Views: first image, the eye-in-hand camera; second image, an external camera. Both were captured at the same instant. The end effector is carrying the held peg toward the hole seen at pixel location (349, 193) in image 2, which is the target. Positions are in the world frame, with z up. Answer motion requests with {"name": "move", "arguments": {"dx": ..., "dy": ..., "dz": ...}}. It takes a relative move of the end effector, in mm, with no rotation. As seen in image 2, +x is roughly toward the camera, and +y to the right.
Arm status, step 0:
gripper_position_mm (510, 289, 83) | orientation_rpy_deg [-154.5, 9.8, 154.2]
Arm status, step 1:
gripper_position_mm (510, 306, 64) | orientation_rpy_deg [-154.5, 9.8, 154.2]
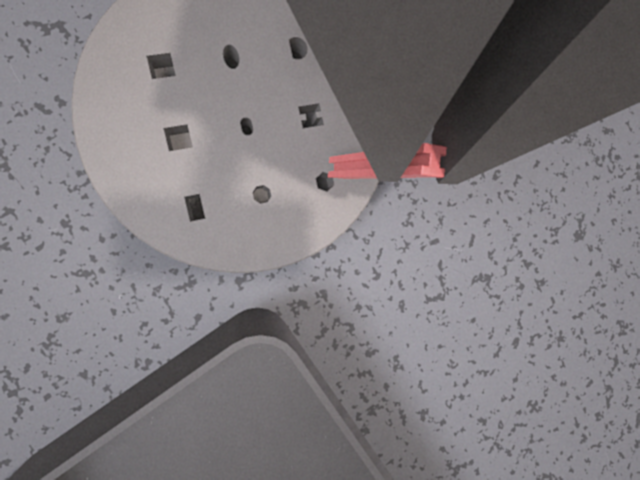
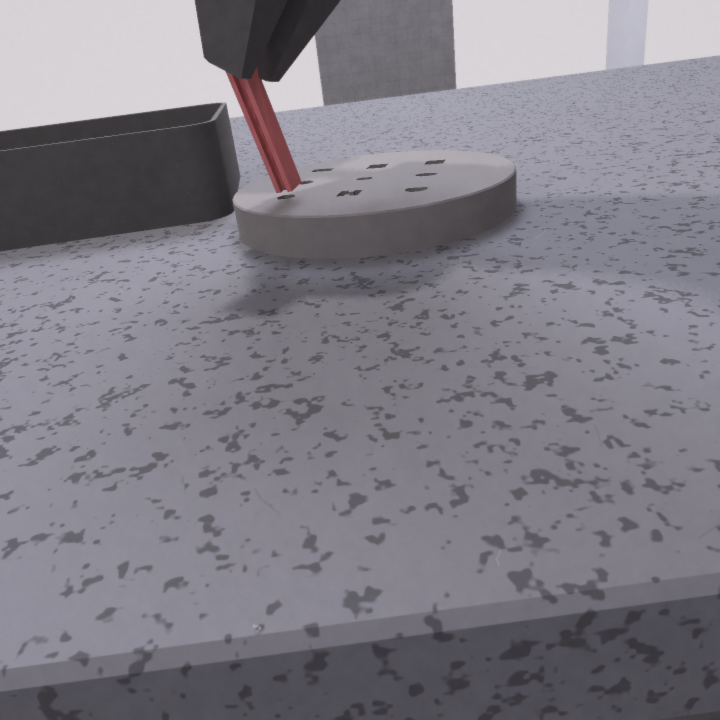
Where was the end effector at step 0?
(510, 289, 83)
